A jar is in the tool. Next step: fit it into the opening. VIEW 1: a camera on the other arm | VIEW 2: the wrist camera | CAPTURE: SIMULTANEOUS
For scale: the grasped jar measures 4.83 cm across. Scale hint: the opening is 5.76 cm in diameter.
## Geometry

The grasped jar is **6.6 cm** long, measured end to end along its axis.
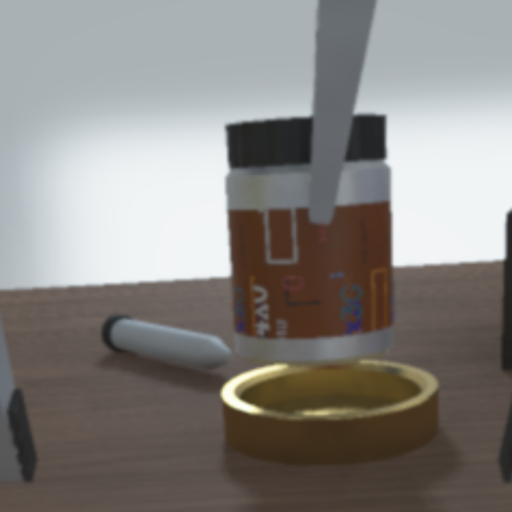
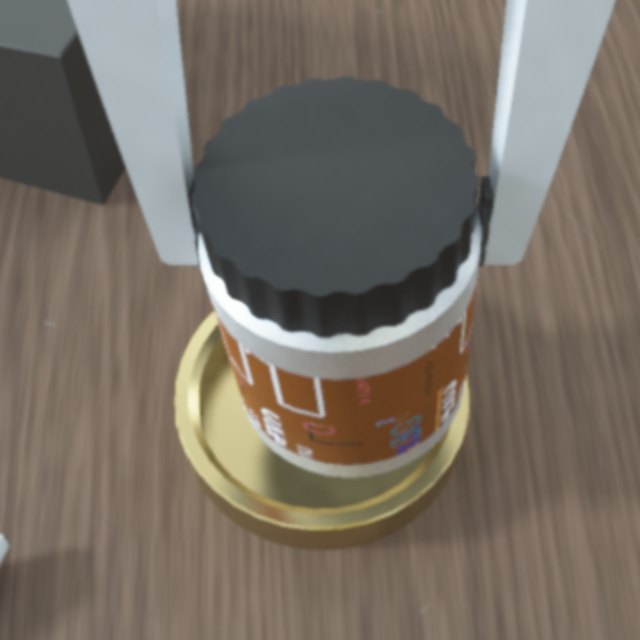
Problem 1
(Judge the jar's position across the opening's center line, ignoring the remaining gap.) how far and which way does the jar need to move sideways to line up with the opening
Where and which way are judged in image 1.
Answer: 4.1 mm right
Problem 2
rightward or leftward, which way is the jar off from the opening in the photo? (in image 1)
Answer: leftward
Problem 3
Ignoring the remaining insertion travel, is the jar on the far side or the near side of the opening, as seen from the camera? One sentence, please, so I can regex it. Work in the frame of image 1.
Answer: It is on the near side.
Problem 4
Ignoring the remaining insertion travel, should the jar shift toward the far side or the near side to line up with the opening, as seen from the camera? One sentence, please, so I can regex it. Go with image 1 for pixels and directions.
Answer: It should shift toward the far side.
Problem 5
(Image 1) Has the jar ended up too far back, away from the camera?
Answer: No
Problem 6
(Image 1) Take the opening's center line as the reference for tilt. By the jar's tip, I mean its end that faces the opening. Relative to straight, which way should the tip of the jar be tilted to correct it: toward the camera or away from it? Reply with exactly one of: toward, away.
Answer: away
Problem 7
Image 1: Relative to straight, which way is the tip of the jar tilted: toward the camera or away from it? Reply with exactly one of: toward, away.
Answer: toward
